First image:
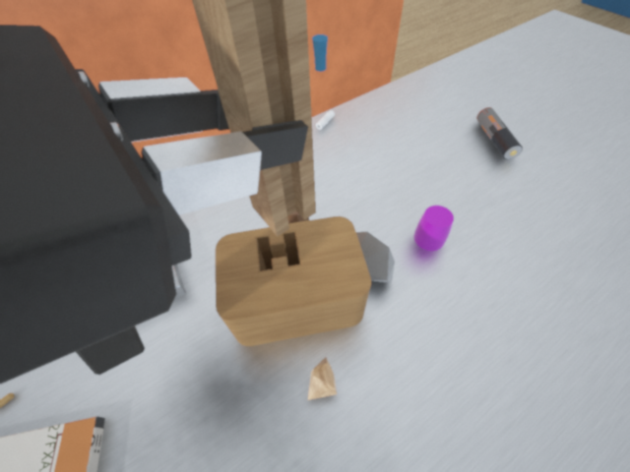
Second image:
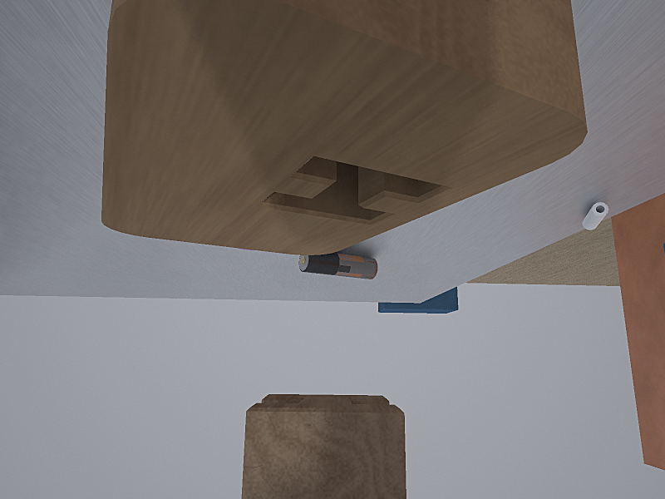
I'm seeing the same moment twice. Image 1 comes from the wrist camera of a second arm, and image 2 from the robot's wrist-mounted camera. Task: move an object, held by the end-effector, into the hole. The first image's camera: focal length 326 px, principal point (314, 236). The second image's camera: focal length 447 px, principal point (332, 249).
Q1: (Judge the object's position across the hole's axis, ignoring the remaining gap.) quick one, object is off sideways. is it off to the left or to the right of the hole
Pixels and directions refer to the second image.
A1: to the left

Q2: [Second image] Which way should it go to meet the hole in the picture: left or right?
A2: Right

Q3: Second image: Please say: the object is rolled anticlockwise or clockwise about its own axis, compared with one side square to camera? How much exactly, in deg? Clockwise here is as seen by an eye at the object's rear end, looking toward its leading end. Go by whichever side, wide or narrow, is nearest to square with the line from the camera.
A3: 0°

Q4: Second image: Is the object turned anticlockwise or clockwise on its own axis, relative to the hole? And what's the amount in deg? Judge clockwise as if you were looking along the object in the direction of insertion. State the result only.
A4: Anticlockwise, 26°

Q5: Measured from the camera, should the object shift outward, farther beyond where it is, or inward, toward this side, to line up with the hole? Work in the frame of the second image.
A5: Inward

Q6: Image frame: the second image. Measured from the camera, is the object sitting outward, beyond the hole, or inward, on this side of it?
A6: Outward
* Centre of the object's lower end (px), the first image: (284, 210)
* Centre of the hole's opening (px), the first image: (277, 250)
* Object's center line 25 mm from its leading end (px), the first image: (278, 179)
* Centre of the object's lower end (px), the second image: (325, 400)
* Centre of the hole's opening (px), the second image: (348, 197)
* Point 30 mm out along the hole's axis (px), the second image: (347, 352)
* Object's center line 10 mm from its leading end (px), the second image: (324, 455)
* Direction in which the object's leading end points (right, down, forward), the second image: [0.01, -0.97, 0.23]
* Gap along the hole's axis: 39.2 mm
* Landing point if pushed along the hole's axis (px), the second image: (328, 209)
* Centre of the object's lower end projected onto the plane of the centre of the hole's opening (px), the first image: (290, 248)

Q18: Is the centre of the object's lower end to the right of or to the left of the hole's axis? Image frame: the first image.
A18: Right

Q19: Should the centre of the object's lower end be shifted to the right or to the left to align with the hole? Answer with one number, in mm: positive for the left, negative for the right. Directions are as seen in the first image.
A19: +8.5
